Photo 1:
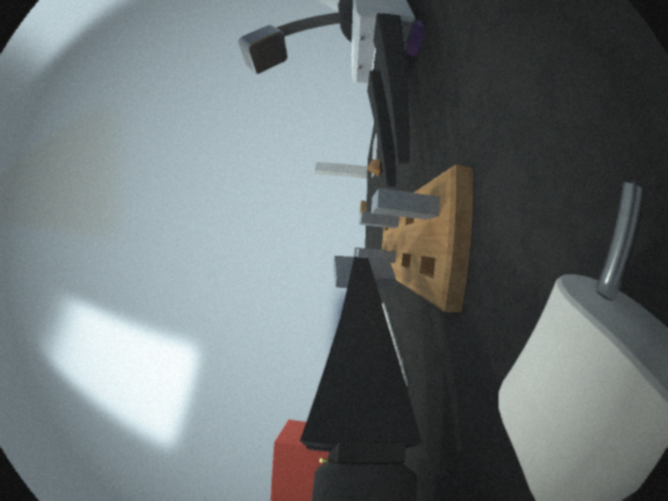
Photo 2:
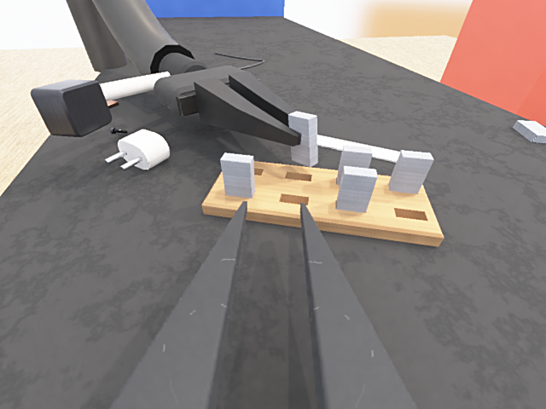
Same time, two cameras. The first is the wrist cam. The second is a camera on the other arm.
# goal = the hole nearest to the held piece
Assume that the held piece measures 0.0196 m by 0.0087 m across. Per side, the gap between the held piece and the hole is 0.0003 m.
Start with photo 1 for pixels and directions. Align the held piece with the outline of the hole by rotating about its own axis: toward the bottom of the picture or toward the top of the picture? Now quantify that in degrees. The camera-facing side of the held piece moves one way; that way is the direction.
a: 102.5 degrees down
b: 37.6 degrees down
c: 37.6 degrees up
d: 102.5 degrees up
c

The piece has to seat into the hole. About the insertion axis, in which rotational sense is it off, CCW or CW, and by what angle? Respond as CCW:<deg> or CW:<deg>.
CW:37.6

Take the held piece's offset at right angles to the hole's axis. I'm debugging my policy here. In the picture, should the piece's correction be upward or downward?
Upward

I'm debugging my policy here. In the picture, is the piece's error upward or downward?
Downward

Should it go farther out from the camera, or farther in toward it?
Farther in toward the camera, 3.7 mm.

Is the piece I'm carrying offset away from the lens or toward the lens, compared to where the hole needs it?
It's offset away from the lens.

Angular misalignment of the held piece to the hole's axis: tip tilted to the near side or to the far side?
Far side
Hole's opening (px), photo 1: (405, 260)
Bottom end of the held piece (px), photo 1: (390, 271)
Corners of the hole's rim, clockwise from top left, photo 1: (402, 252), (411, 254), (409, 269), (401, 266)
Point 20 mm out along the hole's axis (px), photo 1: (375, 257)
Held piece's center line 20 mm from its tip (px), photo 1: (361, 271)
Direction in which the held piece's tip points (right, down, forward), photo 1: [0.99, 0.03, 0.11]
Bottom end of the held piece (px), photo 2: (304, 161)
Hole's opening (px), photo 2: (298, 176)
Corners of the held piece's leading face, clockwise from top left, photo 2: (291, 160), (299, 156), (317, 163), (310, 167)
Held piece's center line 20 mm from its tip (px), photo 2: (303, 137)
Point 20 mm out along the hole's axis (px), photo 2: (300, 154)
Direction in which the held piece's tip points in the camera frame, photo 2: [0.10, 0.81, 0.58]
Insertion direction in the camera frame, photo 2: [-0.02, 0.76, 0.65]
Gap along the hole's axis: 8.5 mm
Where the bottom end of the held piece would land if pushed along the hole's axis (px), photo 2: (303, 171)
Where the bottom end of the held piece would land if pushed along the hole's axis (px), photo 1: (403, 272)

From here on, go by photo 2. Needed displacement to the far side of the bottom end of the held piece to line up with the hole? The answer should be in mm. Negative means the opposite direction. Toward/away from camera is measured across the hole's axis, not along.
-8.3

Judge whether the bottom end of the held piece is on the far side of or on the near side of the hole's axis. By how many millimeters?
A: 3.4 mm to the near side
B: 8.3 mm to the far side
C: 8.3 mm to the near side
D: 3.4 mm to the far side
B
